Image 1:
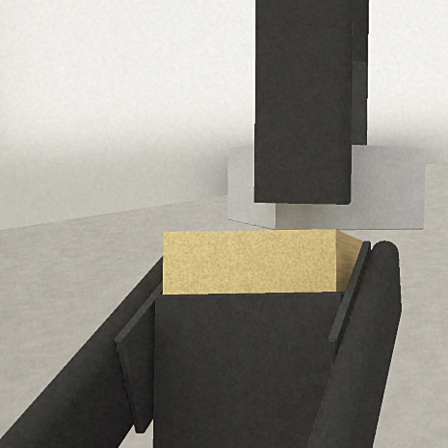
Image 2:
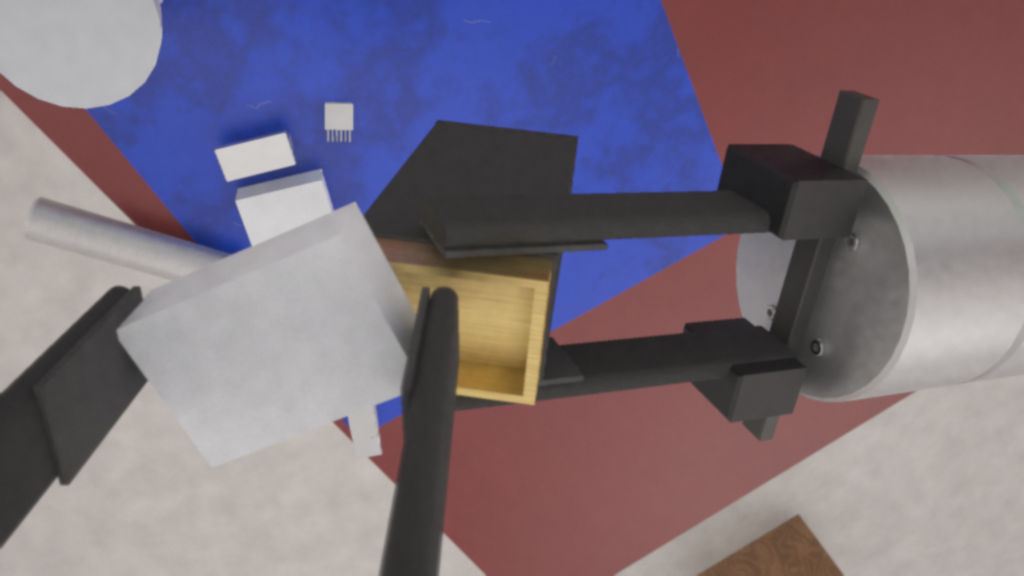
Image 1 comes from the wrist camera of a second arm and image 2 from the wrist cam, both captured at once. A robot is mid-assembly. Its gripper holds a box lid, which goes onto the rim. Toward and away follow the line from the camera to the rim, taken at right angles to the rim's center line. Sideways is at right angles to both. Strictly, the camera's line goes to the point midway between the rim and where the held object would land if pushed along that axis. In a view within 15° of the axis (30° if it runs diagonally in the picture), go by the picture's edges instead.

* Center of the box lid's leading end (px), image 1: [319, 224]
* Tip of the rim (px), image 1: [279, 238]
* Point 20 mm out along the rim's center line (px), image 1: [279, 149]
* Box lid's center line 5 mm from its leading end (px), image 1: [319, 205]
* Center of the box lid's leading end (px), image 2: [293, 315]
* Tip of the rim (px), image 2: [439, 332]
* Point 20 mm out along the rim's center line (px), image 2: [420, 378]
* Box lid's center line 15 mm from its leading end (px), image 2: [277, 347]
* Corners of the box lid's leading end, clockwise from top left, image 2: [151, 289], [355, 201], [430, 340], [239, 416]
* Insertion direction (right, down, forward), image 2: [0.12, -0.44, 0.89]
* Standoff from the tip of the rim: 0.57 cm
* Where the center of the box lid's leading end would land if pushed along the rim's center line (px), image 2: [302, 303]
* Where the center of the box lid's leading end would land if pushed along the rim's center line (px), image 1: [319, 245]
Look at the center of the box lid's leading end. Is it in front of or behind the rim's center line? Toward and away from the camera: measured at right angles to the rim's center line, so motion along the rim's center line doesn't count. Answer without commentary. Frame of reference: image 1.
Behind
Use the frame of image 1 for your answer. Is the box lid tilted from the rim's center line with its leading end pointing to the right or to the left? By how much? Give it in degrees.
1° left
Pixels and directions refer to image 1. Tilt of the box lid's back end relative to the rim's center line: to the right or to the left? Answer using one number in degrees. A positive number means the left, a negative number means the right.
-1
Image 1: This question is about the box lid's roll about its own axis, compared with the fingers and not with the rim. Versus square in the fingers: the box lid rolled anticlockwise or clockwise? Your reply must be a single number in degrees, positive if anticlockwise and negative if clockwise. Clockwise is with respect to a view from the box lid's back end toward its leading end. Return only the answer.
24
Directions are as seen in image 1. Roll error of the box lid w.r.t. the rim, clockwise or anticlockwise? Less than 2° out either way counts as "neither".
Anticlockwise
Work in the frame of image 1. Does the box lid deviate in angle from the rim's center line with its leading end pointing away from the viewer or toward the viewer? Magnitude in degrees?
8° away
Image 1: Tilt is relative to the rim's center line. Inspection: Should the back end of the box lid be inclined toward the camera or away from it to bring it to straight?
The back end should be inclined 8° away from the camera.
